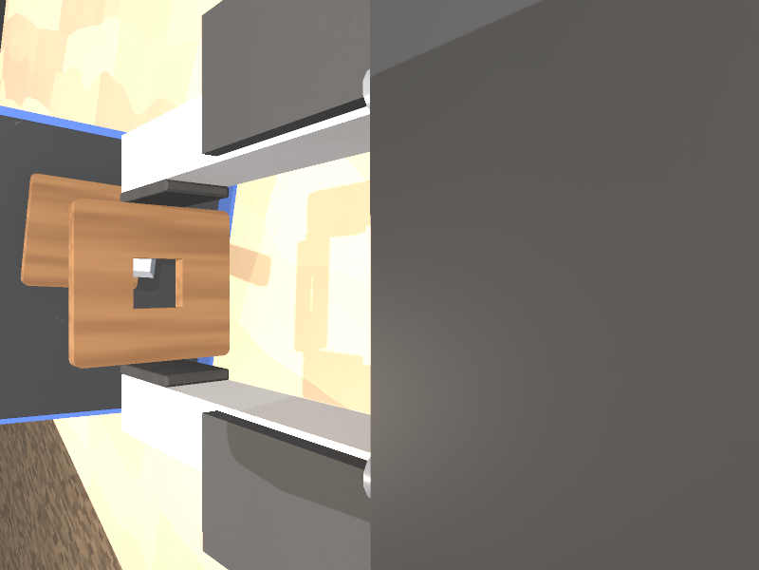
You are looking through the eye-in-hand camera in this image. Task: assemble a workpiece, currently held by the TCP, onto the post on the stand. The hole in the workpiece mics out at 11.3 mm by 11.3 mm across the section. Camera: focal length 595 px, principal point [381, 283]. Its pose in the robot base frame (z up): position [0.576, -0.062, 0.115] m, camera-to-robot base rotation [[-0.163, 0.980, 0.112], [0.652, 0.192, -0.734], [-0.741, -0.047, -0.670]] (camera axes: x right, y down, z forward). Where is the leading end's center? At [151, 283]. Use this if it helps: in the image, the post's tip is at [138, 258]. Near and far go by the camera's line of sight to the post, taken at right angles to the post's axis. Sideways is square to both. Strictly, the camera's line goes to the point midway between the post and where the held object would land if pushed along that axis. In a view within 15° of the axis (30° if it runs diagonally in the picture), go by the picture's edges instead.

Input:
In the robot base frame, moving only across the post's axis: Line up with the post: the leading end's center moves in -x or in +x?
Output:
-x

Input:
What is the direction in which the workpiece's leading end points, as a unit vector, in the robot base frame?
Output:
[0.19, -0.98, 0.01]

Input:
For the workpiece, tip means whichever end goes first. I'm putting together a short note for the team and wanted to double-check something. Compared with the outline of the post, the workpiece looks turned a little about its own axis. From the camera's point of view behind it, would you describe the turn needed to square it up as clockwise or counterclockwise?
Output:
Clockwise

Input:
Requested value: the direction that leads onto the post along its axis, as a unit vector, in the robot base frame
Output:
[0.00, -1.00, 0.00]

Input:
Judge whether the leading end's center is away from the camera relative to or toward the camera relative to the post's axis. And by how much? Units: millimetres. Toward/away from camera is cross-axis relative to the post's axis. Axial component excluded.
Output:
Toward, 5.6 mm

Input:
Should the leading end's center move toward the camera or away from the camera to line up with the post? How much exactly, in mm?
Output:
Away, 5.6 mm

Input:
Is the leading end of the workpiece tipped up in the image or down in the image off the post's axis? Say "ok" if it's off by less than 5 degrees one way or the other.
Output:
Down

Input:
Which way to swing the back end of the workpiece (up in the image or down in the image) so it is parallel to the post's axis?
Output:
Down

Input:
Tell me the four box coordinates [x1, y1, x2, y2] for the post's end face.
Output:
[124, 245, 152, 271]

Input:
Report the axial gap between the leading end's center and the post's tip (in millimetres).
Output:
28.3 mm

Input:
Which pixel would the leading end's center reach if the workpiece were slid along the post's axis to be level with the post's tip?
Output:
[112, 262]
